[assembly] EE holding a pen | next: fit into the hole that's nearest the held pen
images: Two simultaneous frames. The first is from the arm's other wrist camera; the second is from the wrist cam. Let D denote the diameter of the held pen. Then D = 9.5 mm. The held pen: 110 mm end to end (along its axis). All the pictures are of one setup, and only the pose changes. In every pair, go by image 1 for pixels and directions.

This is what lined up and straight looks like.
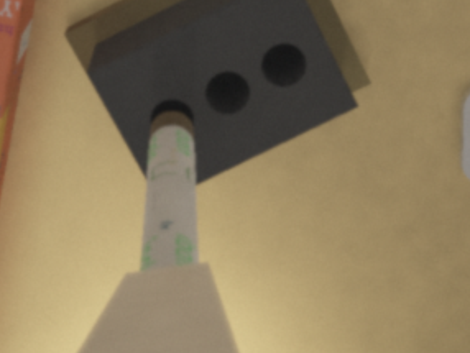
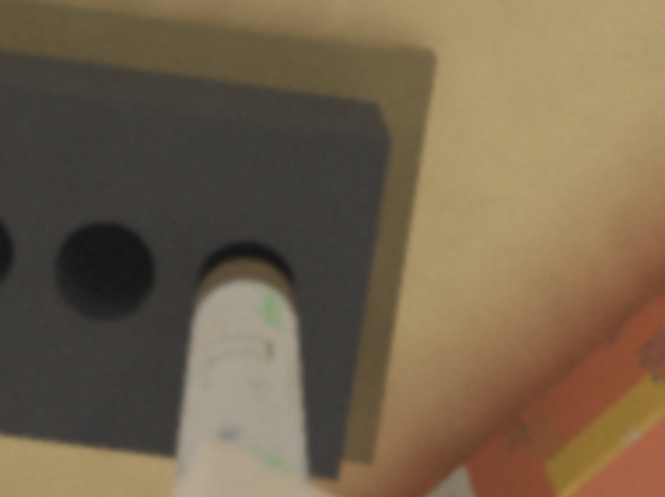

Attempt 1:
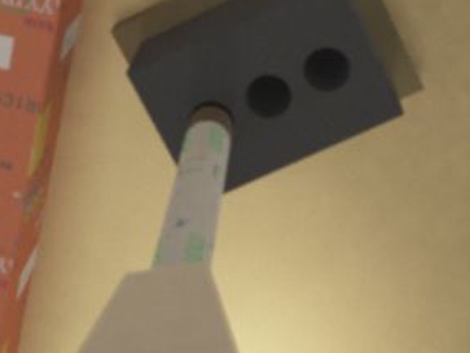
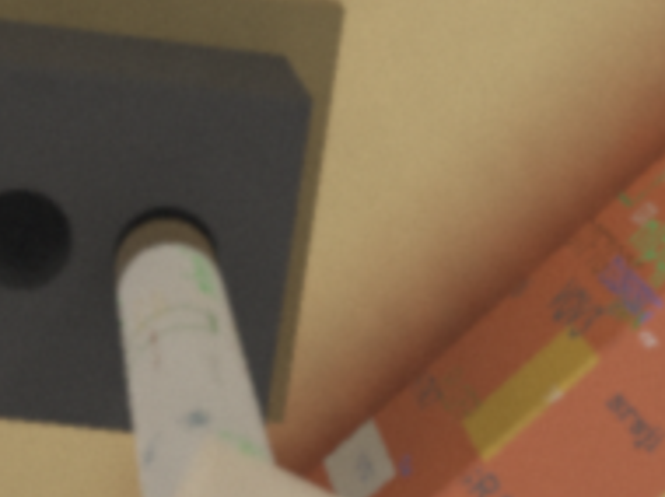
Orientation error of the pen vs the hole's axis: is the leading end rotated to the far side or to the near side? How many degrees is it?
0°

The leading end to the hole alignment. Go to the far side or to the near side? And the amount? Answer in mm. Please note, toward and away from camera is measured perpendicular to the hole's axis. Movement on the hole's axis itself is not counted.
0 mm

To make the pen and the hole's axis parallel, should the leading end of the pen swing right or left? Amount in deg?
0°
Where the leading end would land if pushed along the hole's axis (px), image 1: (211, 121)
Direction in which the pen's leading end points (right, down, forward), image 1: [0.09, -0.29, 0.95]

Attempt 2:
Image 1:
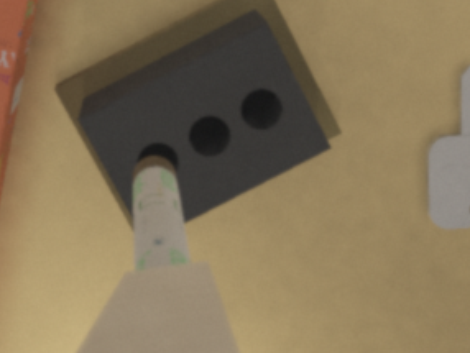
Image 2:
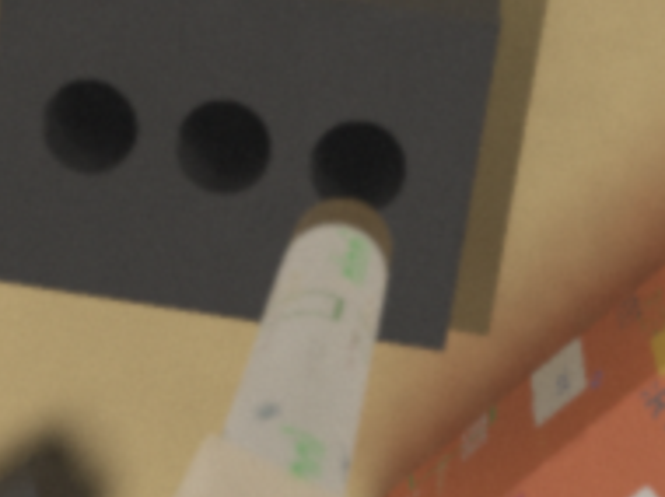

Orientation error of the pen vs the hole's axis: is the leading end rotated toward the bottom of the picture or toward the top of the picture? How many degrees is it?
Down, 1°

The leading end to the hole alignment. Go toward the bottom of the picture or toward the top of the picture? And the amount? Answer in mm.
Down, 2 mm

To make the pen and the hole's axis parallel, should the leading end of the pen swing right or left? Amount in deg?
Right, 1°
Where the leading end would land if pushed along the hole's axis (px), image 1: (153, 153)
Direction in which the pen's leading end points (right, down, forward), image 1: [-0.06, -0.16, 0.99]
